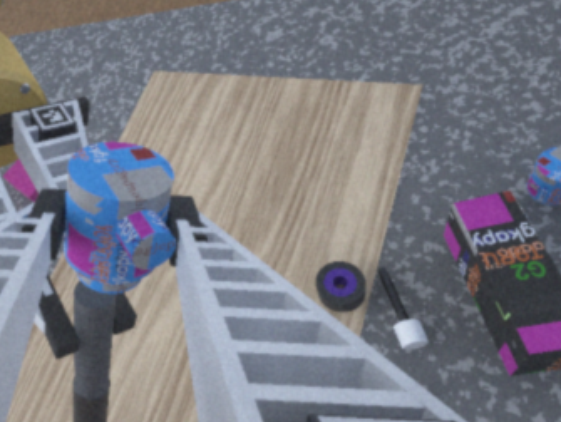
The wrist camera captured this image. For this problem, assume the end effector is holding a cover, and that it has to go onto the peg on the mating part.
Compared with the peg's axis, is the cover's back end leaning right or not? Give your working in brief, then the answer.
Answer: Leading end at (109,269)
30 mm back along its center line: (119,188)
If it were straight, that would be at (114,192)
The difference has a component of 4.1 px right
At about 3.76 px/mm, that's 4.1 / 3.76 = 1.1 mm
Its back end leans asin(1.1 / 30) = 2° that way, so its leading end points left
Answer: Yes

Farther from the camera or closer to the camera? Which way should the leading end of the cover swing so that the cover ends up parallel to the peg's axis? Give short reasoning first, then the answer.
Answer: Leading end at (109,269)
30 mm back along its center line: (119,188)
If it were straight, that would be at (114,192)
The difference has a component of 4.6 px farther from the camera
At about 2.39 px/mm, that's 4.6 / 2.39 = 1.9 mm
Its back end leans asin(1.9 / 30) = 4° that way, so its leading end points closer to the camera
Answer: Farther

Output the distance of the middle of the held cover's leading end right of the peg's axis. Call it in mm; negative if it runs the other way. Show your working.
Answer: Leading end at (109,269), peg at (95,291)
Gap along the axis ≈ 14.9 mm
Pushed straight on, it lands at (107,300)
Its miss has a component of 13.1 px right
Scale that way ≈ 3.09 px/mm
Offset = 13.1 / 3.09 = 4.2 mm
Answer: 4.2

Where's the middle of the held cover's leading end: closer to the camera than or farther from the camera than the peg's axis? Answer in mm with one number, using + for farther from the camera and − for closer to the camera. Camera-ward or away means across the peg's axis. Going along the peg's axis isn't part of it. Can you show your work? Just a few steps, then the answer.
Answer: Leading end at (109,269), peg at (95,291)
Gap along the axis ≈ 14.9 mm
Pushed straight on, it lands at (107,300)
Its miss has a component of 8.1 px closer to the camera
Scale that way ≈ 2.44 px/mm
Offset = 8.1 / 2.44 = 3.3 mm
Answer: -3.3

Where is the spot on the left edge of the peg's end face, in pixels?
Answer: (73,290)

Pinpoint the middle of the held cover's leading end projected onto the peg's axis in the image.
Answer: (96,260)
